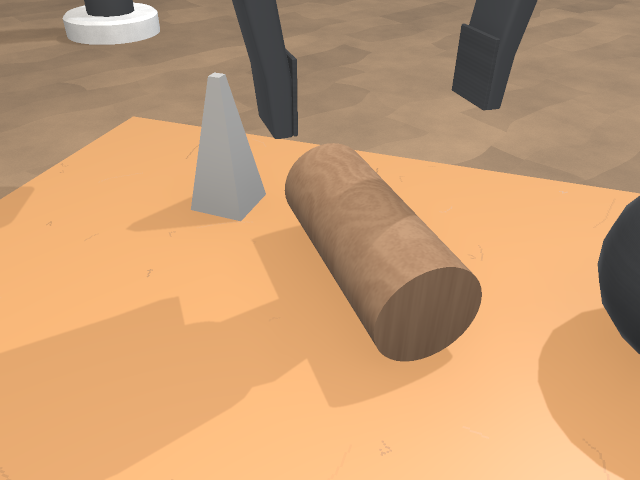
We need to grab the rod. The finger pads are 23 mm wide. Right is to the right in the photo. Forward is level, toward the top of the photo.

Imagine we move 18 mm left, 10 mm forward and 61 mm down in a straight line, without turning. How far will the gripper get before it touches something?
All the way
